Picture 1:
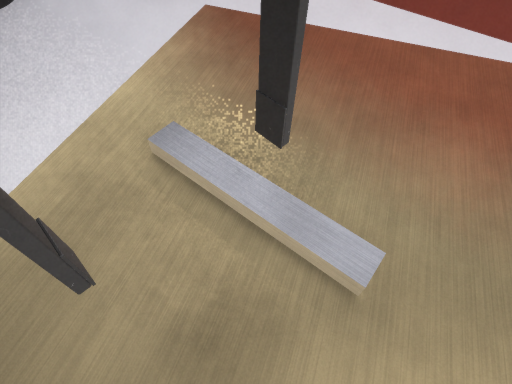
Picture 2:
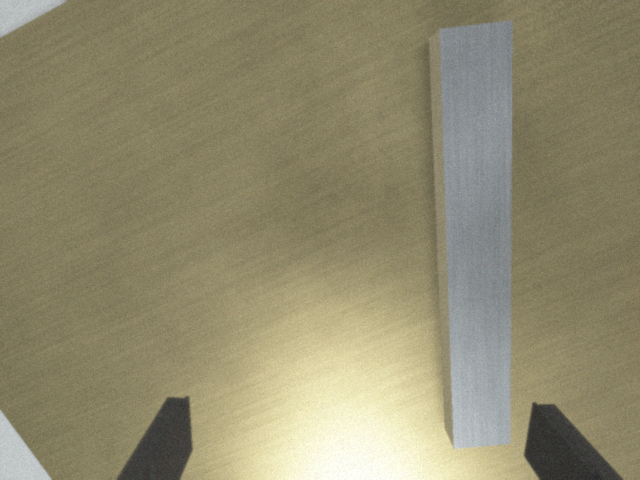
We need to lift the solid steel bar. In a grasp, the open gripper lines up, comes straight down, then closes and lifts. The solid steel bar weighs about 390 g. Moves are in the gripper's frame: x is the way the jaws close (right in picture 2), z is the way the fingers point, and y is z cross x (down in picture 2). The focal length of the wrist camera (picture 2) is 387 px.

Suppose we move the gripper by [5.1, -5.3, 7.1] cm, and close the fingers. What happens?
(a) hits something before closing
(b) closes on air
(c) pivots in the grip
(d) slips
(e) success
e
